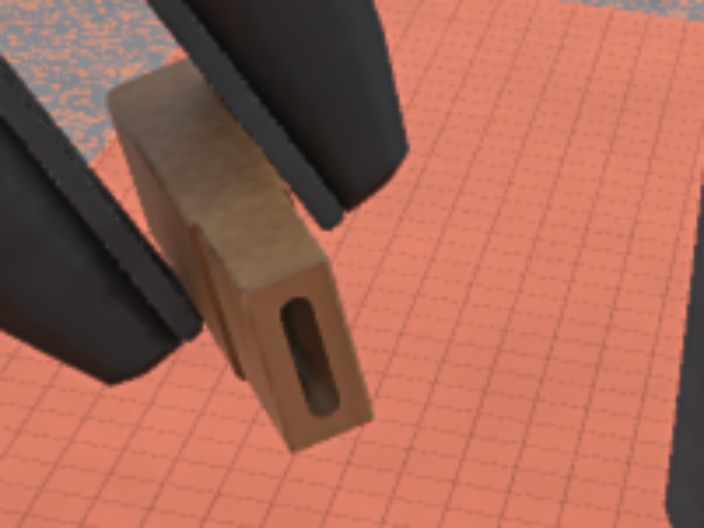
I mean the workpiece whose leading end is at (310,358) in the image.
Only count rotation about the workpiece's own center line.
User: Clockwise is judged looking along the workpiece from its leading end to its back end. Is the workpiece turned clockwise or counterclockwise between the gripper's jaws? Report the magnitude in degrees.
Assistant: clockwise, 19°
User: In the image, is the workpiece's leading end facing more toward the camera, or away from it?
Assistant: toward
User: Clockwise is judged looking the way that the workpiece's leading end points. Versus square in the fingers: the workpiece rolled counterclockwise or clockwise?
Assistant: counterclockwise
